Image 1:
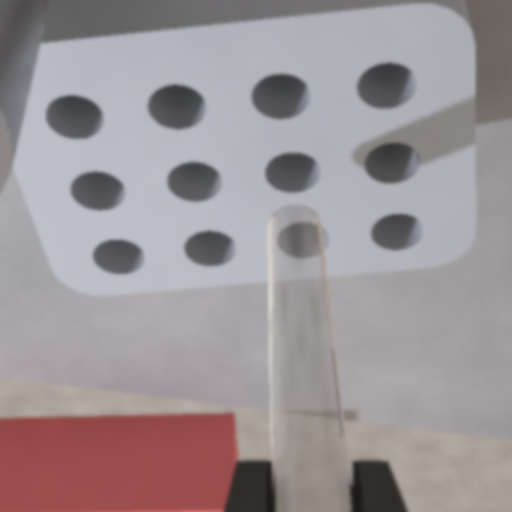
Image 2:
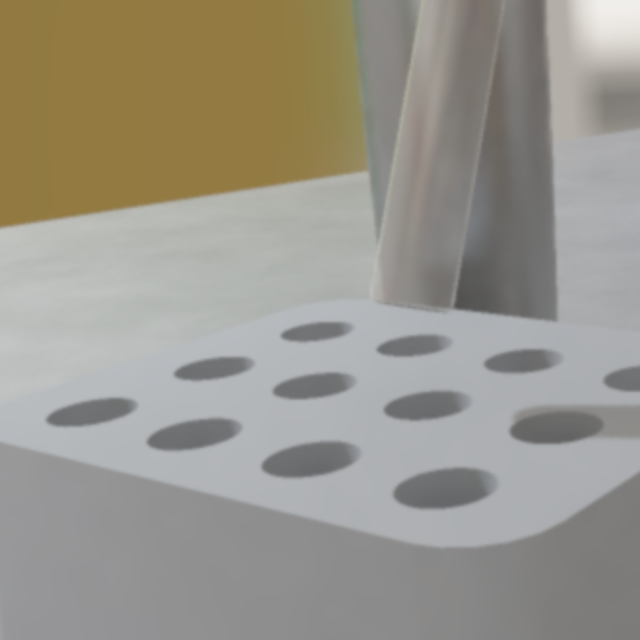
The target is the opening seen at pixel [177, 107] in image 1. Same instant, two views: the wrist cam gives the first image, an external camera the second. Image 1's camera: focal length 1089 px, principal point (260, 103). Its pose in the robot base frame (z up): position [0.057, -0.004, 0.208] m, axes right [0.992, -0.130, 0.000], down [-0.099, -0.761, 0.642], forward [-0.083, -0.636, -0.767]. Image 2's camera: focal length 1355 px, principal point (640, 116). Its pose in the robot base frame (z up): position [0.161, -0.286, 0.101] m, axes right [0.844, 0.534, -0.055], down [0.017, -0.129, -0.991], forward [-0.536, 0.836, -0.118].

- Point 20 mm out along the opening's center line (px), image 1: (170, 178)
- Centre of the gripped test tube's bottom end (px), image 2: (410, 307)
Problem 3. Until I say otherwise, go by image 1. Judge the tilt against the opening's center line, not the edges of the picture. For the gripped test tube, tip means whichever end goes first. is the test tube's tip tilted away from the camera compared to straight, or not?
yes
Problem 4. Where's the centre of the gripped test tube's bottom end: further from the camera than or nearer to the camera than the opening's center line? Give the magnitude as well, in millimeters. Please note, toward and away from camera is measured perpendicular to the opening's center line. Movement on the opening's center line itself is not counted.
Further, 18.8 mm
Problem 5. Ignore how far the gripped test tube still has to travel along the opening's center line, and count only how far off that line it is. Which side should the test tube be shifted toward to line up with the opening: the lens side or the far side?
the lens side
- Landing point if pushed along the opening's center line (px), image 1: (293, 179)
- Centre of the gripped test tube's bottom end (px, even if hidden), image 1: (294, 226)
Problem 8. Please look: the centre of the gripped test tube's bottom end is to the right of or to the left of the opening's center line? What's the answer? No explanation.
Right
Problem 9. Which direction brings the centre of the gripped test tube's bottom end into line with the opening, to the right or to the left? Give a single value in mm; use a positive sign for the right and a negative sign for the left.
-23.8
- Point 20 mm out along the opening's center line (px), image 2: (405, 215)
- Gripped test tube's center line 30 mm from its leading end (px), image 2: (450, 78)
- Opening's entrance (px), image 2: (415, 345)
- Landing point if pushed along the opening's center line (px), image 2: (418, 409)
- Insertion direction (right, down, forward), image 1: [0.00, -0.64, 0.77]
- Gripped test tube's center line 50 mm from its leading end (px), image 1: (304, 377)
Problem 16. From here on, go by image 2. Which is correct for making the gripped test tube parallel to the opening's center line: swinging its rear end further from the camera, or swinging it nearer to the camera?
Nearer
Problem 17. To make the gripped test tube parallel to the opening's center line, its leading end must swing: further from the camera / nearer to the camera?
Further
